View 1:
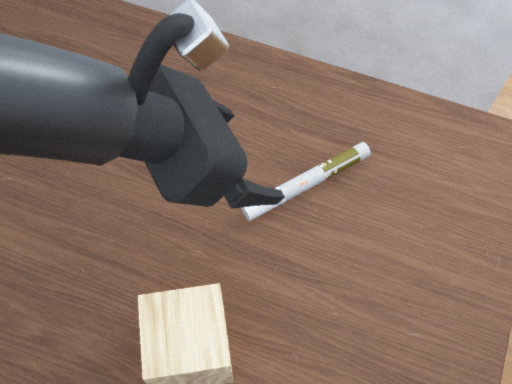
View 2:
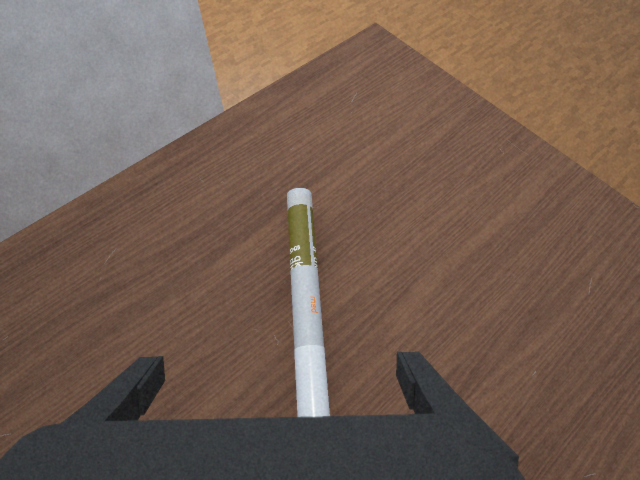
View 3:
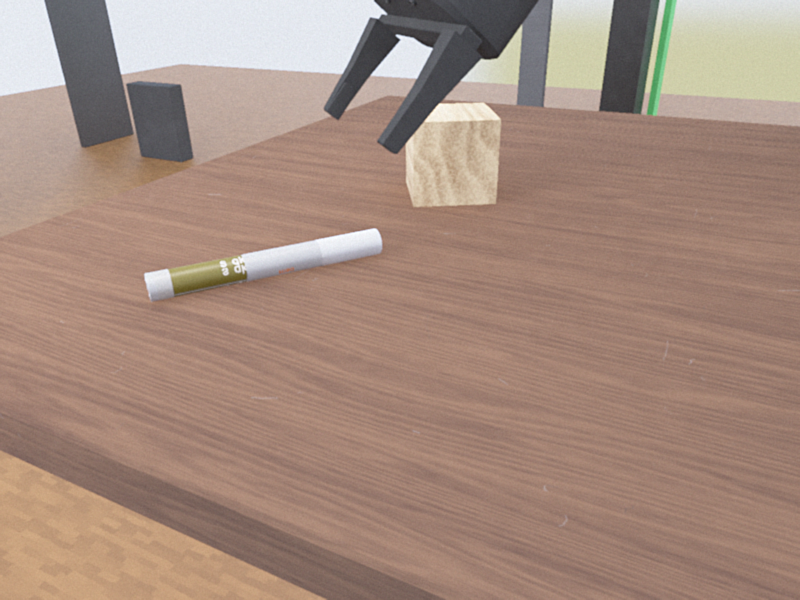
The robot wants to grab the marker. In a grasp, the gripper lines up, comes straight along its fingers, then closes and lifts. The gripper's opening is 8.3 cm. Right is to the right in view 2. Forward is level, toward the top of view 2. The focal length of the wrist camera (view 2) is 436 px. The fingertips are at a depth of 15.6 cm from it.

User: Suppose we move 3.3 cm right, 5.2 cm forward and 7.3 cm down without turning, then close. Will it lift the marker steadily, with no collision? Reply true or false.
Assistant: true

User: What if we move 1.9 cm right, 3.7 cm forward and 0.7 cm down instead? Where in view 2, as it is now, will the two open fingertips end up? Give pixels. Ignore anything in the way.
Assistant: [230, 280] and [430, 277]

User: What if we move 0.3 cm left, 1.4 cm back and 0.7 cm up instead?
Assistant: [141, 406] and [394, 400]

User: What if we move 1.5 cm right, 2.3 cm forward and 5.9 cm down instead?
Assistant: [236, 346] and [401, 343]

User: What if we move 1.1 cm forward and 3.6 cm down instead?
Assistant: [193, 359] and [380, 356]
